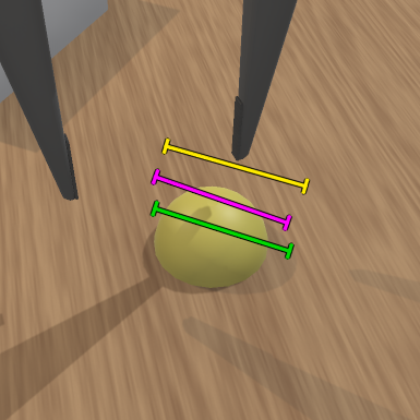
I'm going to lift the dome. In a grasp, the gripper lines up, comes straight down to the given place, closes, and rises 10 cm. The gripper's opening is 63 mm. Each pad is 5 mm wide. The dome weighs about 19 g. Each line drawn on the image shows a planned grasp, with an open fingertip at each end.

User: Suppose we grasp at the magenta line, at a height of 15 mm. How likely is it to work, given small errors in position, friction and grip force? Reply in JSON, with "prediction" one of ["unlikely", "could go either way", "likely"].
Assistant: {"prediction": "unlikely"}
